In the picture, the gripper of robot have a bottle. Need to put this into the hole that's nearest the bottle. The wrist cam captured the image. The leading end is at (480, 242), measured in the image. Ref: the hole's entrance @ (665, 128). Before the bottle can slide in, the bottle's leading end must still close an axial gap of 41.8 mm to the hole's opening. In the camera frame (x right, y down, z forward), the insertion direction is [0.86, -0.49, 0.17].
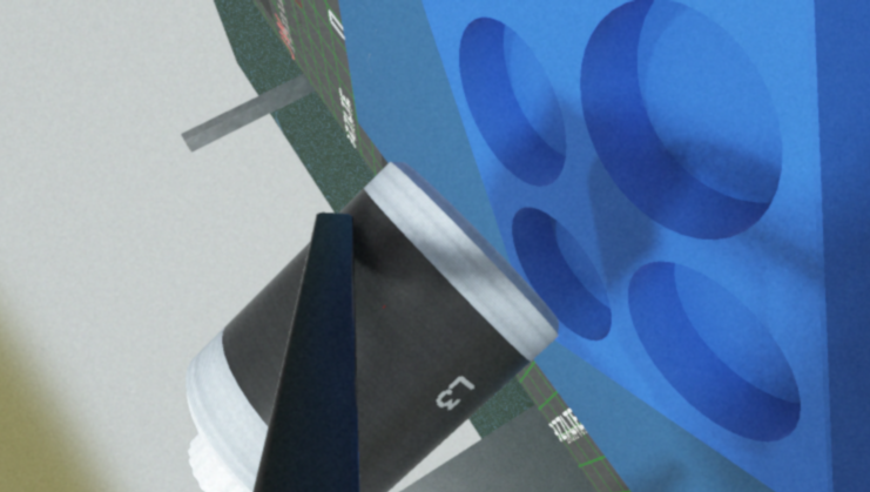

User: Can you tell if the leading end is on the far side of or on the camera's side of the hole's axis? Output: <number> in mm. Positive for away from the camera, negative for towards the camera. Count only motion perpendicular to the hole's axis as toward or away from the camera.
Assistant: 11.3
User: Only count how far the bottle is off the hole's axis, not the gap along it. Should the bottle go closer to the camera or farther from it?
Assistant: Closer
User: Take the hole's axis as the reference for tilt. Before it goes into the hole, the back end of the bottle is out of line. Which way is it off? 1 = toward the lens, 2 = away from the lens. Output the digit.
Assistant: 2
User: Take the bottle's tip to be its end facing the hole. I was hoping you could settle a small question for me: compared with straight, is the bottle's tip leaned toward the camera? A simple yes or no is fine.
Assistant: Yes
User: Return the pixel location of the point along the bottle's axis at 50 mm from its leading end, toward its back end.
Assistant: (312, 402)
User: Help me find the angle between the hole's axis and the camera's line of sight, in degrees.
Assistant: 53°
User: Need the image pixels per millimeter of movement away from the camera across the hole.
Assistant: 3.4
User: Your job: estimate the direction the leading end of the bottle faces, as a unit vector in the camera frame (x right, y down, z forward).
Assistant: [0.72, -0.69, -0.11]
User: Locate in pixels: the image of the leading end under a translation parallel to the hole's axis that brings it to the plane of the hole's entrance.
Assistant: (637, 151)
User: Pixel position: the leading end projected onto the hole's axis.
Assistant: (493, 226)
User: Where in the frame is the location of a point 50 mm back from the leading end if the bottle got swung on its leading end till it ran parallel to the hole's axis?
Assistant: (266, 364)
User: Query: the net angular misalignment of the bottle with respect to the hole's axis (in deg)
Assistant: 21°
